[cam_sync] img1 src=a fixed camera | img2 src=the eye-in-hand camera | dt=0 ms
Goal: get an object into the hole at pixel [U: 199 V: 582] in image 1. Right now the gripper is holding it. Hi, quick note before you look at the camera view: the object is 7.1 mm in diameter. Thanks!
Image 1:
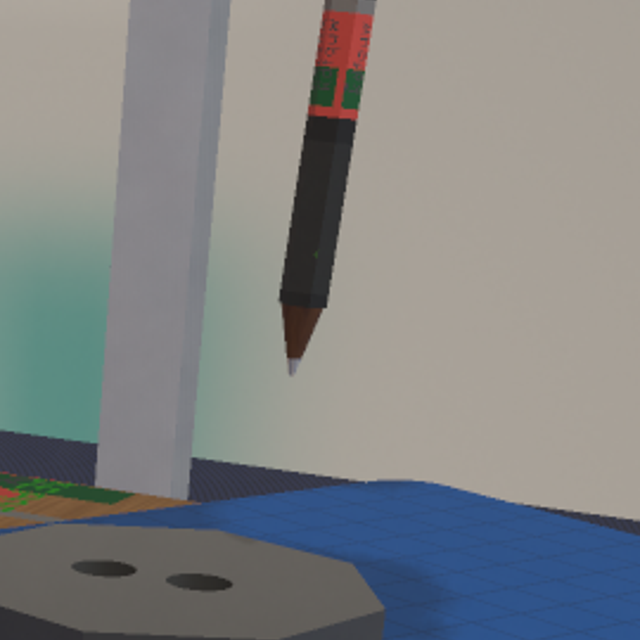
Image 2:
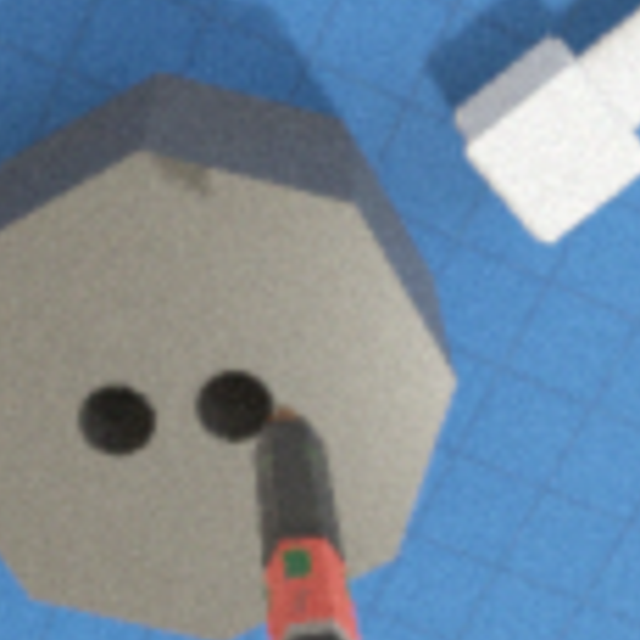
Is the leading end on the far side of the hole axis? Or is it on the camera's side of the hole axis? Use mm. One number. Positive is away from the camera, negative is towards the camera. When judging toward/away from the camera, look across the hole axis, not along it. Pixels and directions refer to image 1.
10.8
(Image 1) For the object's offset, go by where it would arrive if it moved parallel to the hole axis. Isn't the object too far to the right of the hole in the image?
Yes
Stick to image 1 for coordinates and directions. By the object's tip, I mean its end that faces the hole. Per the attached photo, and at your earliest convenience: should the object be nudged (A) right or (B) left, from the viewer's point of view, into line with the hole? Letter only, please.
B
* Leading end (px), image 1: [291, 375]
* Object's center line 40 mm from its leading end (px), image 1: [336, 90]
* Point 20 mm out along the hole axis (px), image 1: [211, 446]
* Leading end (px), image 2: [283, 406]
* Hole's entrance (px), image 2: [235, 406]
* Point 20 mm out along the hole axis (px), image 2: [231, 483]
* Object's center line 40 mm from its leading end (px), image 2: [307, 591]
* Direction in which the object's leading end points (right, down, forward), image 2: [-0.08, -0.39, 0.92]
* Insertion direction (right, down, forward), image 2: [-0.04, -0.43, 0.90]
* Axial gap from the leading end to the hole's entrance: 29.2 mm
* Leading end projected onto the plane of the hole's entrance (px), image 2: [282, 300]
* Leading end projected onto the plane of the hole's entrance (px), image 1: [271, 569]
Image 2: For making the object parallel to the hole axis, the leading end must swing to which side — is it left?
No
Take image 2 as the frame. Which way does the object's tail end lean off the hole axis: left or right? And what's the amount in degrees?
Right, 2 deg
